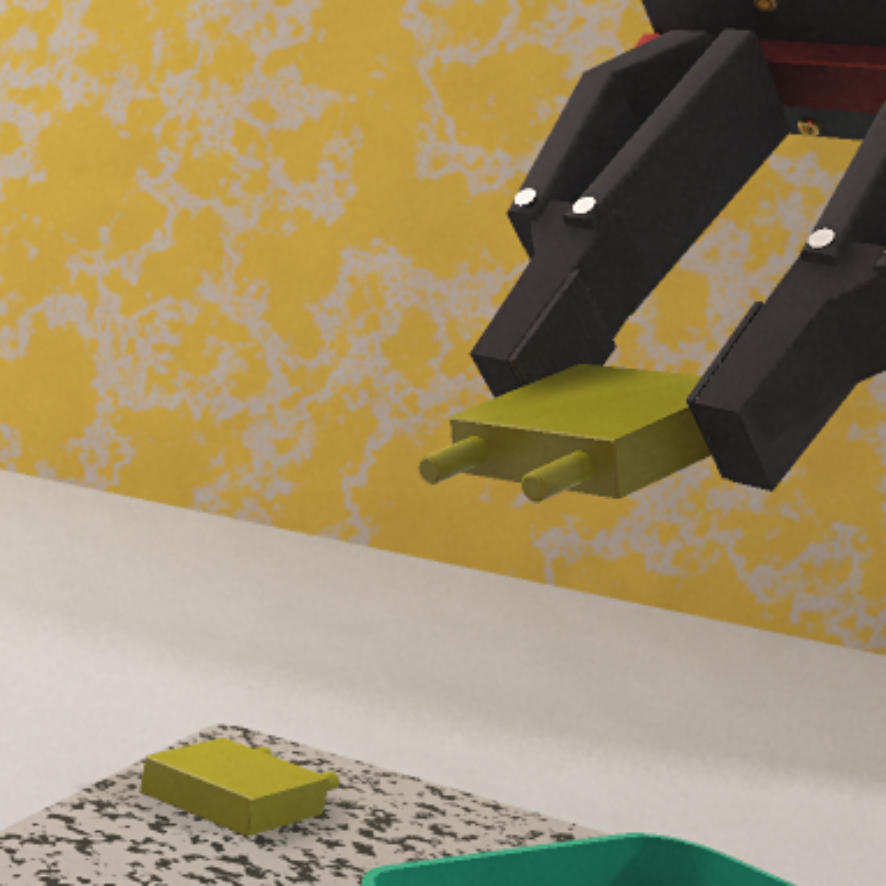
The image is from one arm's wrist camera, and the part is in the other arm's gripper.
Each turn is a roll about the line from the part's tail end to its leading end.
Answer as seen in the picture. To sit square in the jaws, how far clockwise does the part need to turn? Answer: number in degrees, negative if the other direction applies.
5.7

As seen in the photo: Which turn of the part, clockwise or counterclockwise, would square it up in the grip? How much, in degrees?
clockwise, 5.7°

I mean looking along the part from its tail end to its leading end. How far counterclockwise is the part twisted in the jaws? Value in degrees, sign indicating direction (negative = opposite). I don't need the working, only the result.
-5.7

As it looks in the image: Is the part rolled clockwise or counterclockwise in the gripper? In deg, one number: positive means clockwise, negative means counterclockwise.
-5.7

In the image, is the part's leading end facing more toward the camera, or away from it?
toward
